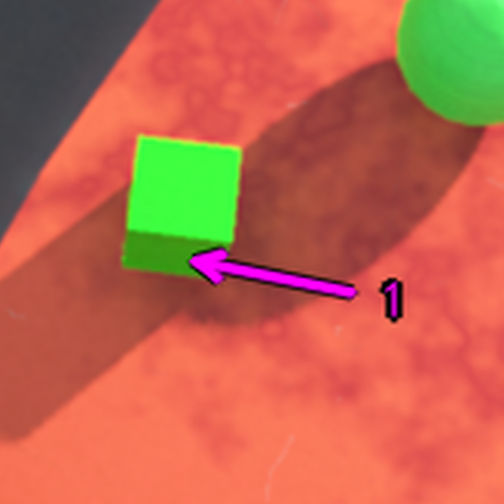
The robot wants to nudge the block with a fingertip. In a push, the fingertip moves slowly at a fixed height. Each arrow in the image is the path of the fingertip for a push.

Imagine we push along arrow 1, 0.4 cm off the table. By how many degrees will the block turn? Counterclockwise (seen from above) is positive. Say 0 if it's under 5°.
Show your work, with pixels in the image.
The push goes from (351, 292) to (196, 261).
In the image, it goes mostly left.
The center of mass is at (179, 209). Projected to the push's height, it's at (176, 223).
The push's line passes below the center of mass.
Pushing left, below the center of mass, turns it clockwise.
Answer: -36
